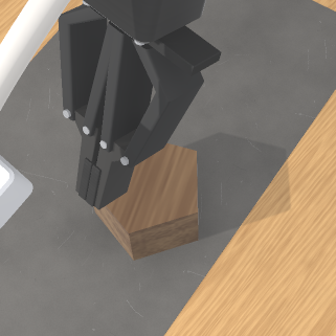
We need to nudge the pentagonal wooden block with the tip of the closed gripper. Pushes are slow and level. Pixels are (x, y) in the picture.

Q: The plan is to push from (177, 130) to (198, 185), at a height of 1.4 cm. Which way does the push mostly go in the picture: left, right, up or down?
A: down

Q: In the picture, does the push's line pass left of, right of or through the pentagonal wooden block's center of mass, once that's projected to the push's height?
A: Right of it

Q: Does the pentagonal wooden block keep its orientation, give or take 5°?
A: No.
